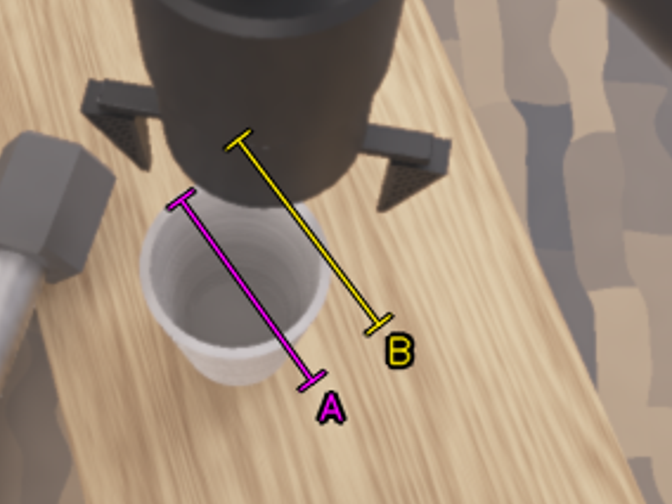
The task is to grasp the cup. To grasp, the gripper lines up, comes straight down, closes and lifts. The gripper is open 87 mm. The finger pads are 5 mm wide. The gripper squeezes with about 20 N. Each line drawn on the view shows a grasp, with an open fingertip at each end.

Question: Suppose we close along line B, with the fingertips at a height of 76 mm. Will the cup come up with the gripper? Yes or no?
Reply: No
